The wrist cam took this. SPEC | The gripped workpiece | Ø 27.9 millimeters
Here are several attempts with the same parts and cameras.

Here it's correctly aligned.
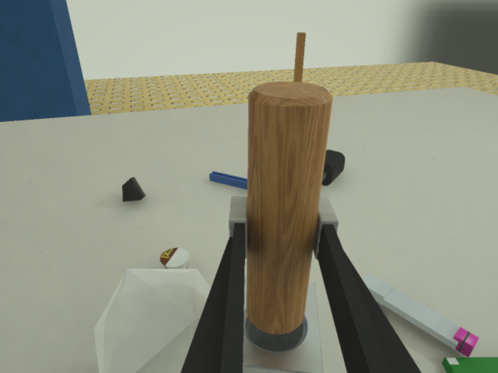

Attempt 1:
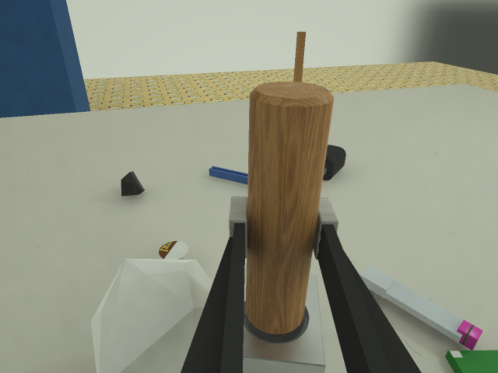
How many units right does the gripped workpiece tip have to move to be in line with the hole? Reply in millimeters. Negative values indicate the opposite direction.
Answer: 0.3
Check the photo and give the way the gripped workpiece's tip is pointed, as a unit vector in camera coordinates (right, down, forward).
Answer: [-0.01, 0.87, 0.49]

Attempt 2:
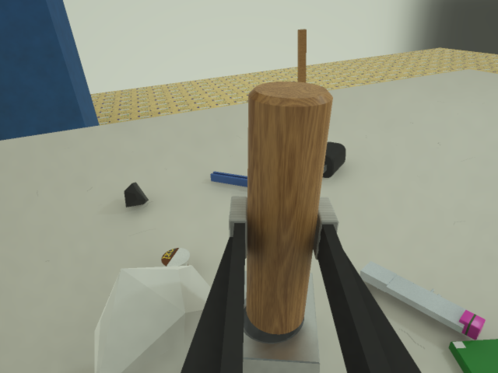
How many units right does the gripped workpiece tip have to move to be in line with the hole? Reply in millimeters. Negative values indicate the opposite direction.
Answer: -2.2
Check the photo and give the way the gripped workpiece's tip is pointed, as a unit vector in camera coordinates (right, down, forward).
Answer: [0.00, 0.87, 0.49]

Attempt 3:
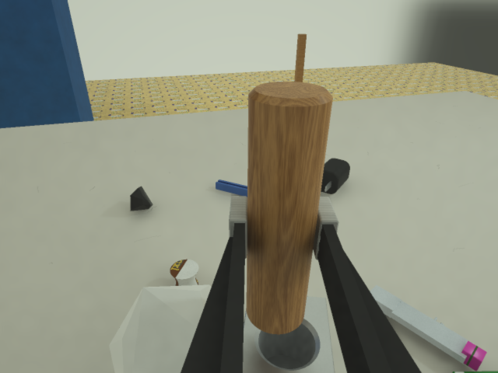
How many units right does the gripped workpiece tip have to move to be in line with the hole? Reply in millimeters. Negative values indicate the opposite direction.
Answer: 7.0
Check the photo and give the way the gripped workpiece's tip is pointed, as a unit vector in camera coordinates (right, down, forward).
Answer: [0.00, 0.87, 0.49]

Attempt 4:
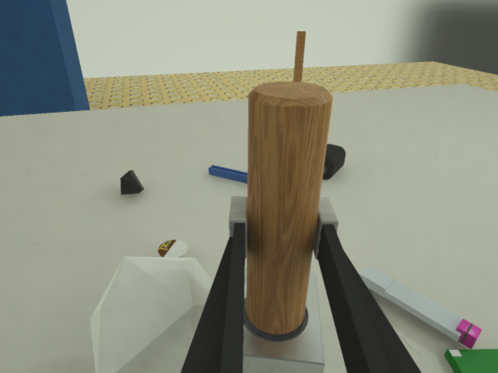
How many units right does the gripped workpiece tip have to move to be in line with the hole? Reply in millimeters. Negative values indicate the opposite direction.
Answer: -0.4
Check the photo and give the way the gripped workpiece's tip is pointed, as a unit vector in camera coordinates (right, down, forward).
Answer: [0.00, 0.87, 0.49]

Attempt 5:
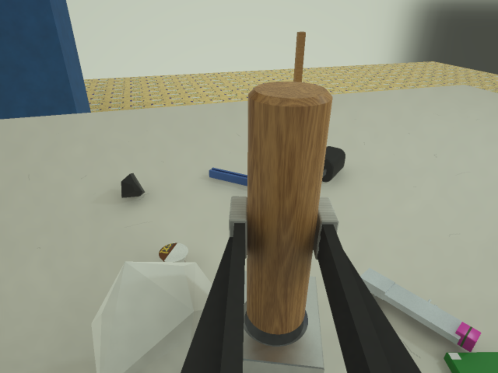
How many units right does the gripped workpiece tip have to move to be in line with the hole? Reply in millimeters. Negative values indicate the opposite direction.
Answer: -0.4
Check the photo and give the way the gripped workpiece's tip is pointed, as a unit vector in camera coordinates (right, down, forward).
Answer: [0.00, 0.87, 0.49]

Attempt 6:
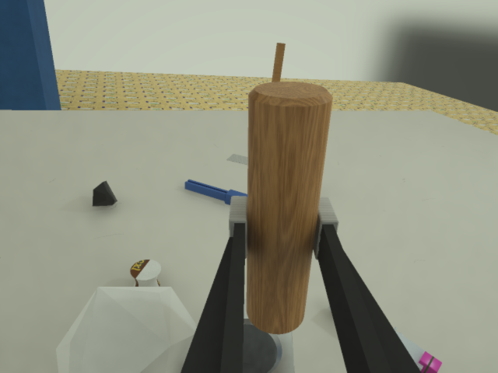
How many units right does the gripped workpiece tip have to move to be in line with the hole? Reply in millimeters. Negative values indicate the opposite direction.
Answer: -9.6
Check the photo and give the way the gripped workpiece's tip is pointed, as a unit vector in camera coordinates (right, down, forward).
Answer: [0.00, 0.87, 0.49]

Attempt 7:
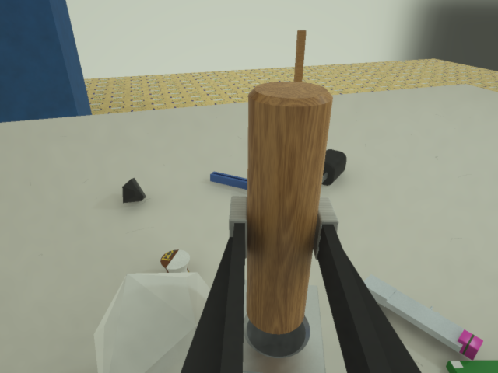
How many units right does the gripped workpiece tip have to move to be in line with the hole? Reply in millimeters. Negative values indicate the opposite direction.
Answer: 1.0
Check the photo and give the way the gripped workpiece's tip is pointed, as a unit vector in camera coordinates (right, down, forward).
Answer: [0.00, 0.87, 0.49]
